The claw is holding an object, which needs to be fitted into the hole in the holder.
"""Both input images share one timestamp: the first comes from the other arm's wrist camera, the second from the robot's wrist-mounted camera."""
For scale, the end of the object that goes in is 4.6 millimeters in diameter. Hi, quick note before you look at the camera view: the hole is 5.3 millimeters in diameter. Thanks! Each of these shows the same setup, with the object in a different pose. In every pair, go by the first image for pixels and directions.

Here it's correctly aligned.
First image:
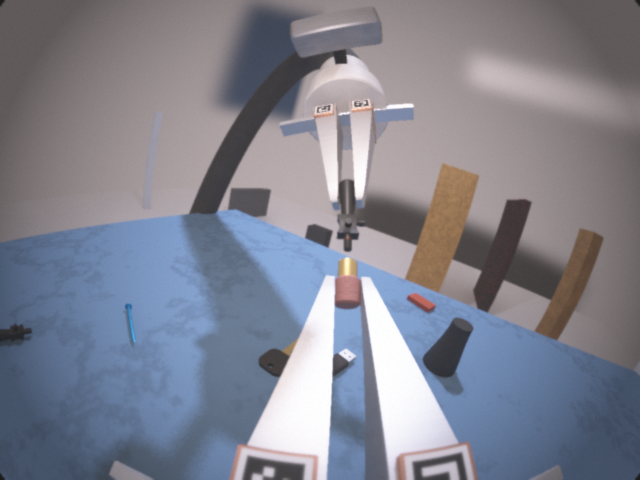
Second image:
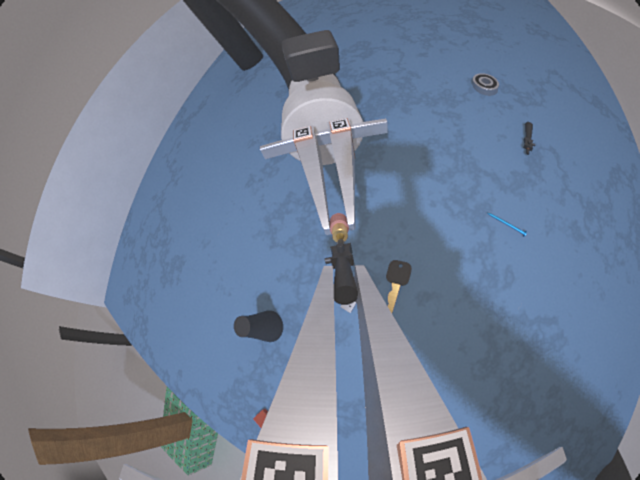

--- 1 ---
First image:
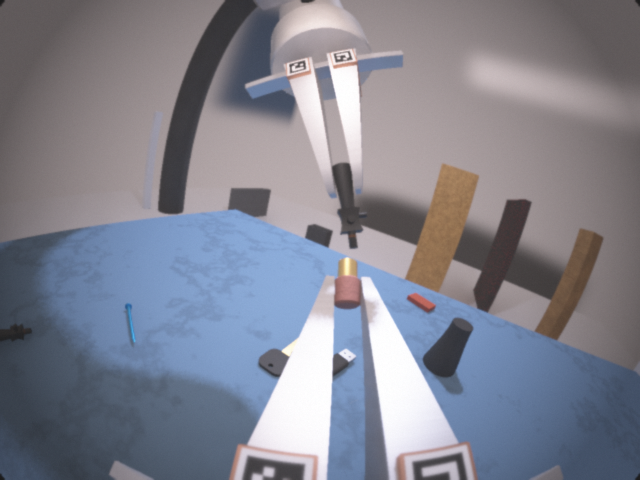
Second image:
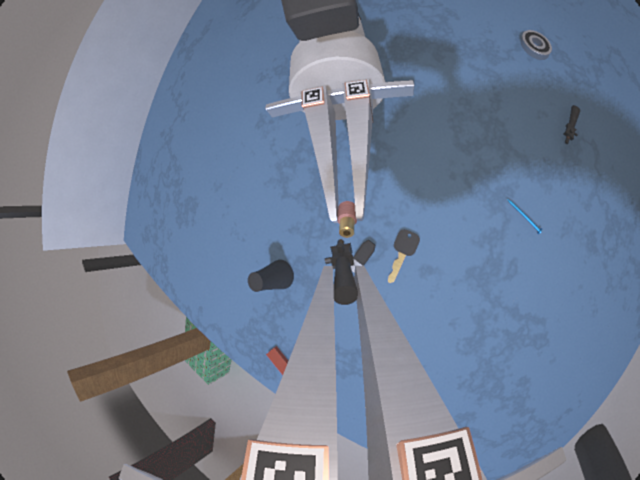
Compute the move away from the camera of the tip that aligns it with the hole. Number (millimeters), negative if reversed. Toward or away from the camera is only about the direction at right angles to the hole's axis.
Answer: 0.9
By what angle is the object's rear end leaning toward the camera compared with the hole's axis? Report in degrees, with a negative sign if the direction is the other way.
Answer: 22
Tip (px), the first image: (353, 248)
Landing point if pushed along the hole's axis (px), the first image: (353, 261)
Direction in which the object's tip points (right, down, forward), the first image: [0.11, 0.97, -0.20]

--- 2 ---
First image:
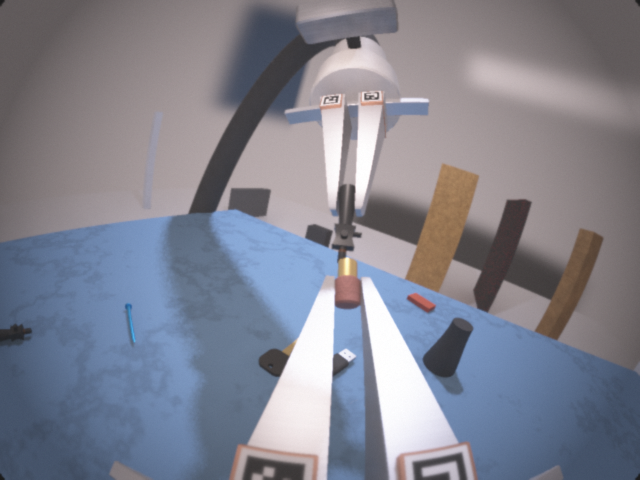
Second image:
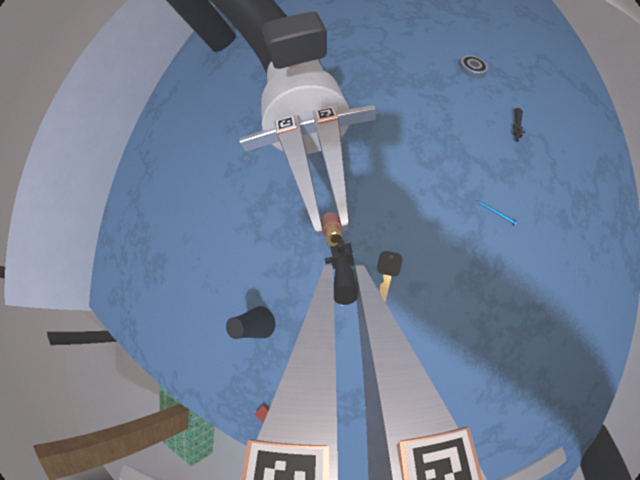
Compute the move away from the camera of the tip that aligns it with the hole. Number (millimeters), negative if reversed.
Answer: -2.2
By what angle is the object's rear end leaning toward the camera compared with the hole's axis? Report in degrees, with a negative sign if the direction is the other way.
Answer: 7
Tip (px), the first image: (341, 263)
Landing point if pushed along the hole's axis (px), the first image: (341, 263)
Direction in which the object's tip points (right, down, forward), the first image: [-0.14, 0.89, -0.42]

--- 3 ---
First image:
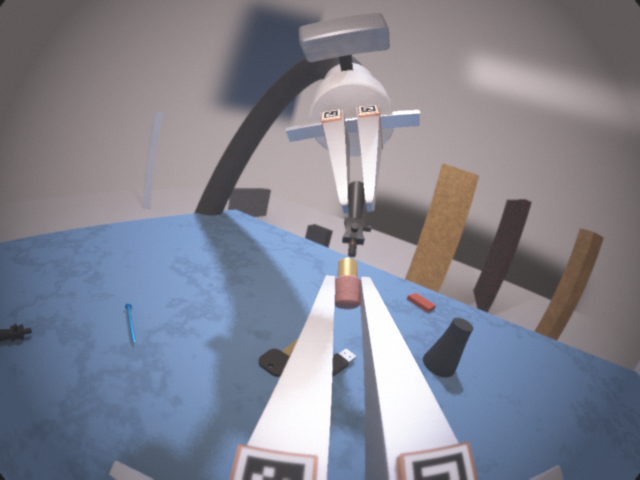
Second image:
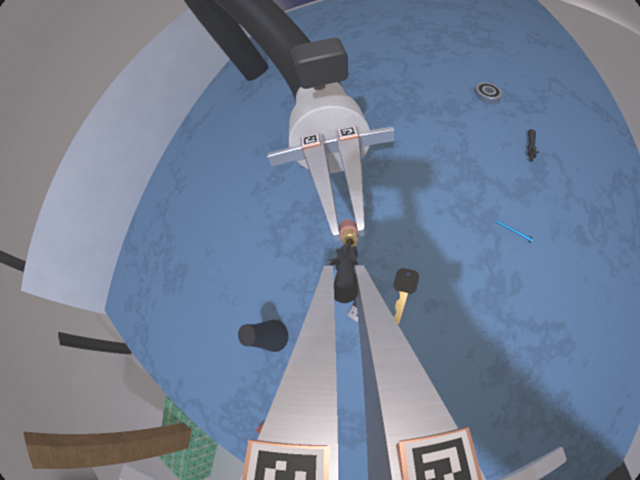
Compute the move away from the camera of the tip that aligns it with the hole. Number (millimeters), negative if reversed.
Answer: -0.6
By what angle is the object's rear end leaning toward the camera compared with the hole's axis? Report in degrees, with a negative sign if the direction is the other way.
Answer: 3
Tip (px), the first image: (351, 255)
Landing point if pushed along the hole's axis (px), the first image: (351, 262)
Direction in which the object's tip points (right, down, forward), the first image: [-0.14, 0.86, -0.49]

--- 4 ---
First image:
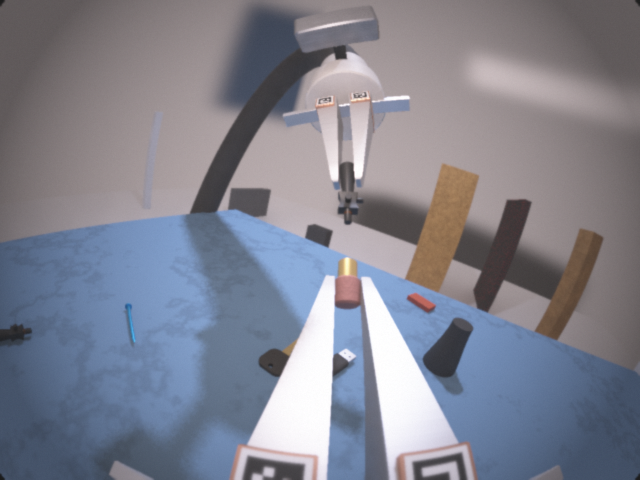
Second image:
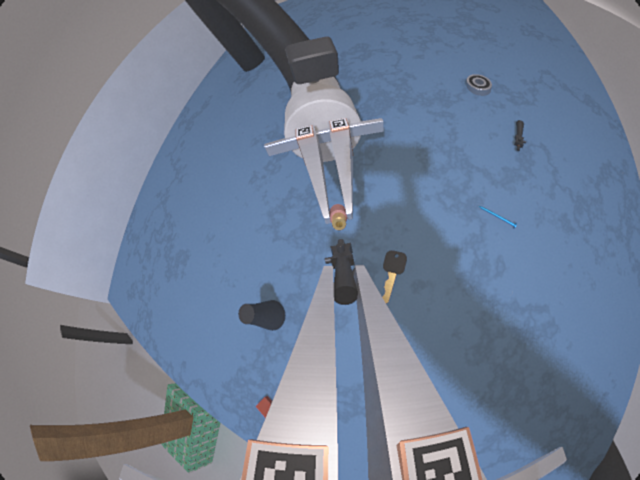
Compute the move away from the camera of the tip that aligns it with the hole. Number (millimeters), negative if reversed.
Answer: 0.1
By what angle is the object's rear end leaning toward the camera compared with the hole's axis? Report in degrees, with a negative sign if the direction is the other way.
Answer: 0
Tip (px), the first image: (347, 222)
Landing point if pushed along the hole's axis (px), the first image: (347, 262)
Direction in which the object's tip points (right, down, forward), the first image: [-0.07, 0.84, -0.54]
